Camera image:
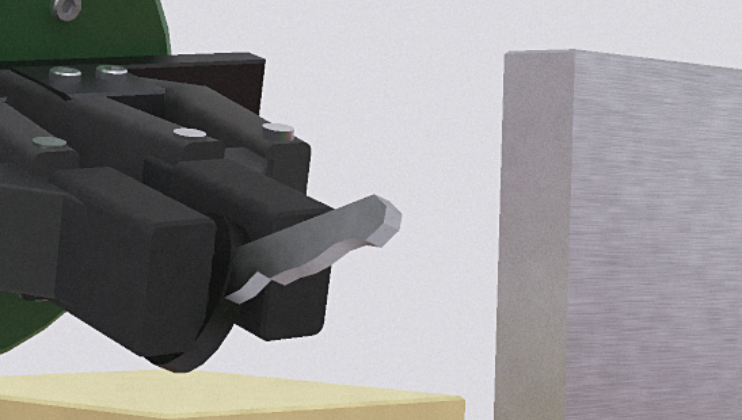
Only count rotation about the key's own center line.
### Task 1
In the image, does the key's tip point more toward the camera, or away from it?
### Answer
toward
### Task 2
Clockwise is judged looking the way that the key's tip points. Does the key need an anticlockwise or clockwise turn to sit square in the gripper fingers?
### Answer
clockwise
